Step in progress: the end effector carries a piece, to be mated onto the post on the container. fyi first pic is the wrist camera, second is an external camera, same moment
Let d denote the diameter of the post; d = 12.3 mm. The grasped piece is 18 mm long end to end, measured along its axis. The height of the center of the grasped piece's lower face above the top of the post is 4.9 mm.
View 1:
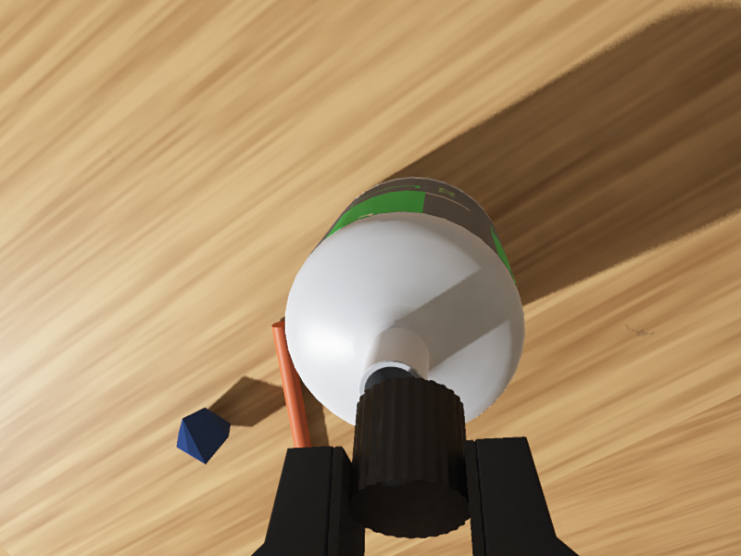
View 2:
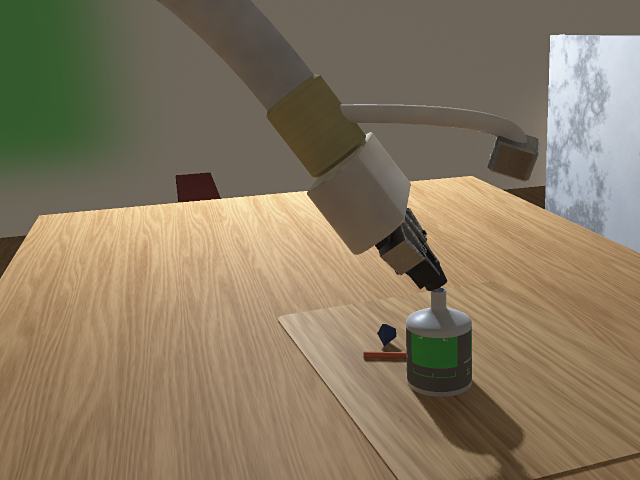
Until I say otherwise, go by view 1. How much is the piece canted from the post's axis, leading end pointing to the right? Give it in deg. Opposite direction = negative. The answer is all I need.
-5

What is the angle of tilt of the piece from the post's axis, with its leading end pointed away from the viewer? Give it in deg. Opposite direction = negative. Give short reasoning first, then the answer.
Leading end at (409,410)
10 mm back along its center line: (409,463)
If it were straight, that would be at (406,444)
The difference has a component of 22.5 px away from the viewer
At about 5.55 px/mm, that's 22.5 / 5.55 = 4.1 mm
Its tail end leans asin(4.1 / 10) = 24° that way, so its leading end points toward the viewer
Answer: -24

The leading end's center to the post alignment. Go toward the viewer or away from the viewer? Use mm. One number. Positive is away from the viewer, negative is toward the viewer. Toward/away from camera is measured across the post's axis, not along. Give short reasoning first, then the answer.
View 1: leading end at (409,410), post at (392,392)
View 2: leading end at (436,285), post at (438,289)
Let g be the gap along the axis, d the offset away from view 1's camera, and s the offset to the right in view 1
s ≈ 3.4 mm
In view 1 it looks 2.5 mm out along the axis: 0.48 g + 0.88 d - 0.03 s = 2.5
In view 2 it looks 3.5 mm out along the axis: 0.94 g + 0.08 d - 0.33 s = 3.5
Solving: g = 4.9 mm, d = 0.3 mm
Answer: -0.3
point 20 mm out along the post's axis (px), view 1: (381,458)
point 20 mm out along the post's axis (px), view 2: (438,265)
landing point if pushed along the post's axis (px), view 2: (437,291)
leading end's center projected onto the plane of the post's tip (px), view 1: (411,396)

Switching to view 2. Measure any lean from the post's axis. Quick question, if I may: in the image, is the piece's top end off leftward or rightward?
It is off 25° leftward.
